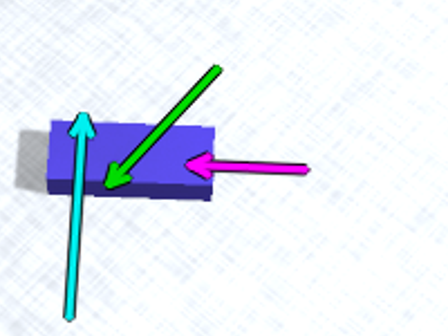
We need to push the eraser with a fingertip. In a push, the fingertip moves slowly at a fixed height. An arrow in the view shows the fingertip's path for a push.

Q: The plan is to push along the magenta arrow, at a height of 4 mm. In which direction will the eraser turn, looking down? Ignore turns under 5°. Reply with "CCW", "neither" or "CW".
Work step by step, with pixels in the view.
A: The push goes from (305, 169) to (190, 165).
In the view, it goes mostly left.
The center of mass is at (131, 160).
The push's line passes through the center of mass.
Pushing left, through the center of mass, slides it with almost no turn.
Answer: neither
